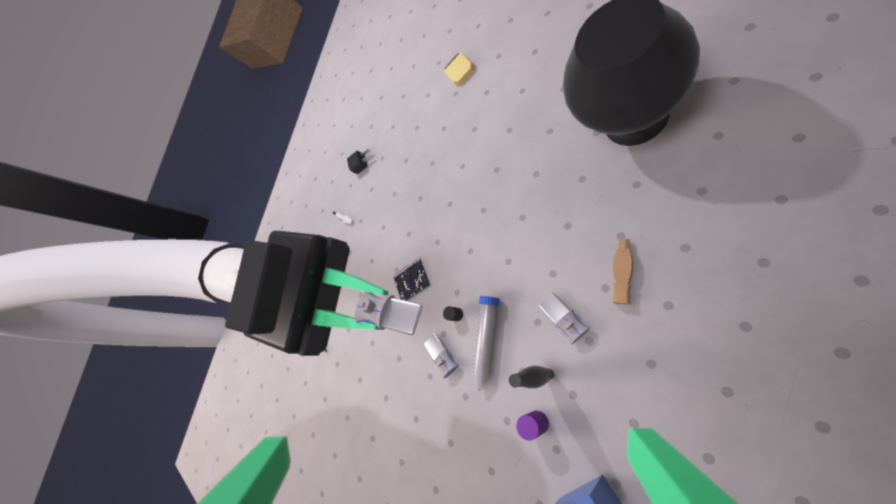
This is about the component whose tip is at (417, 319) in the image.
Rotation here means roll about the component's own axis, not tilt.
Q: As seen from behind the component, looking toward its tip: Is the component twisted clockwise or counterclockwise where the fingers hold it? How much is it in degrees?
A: Counterclockwise, 10.9 degrees
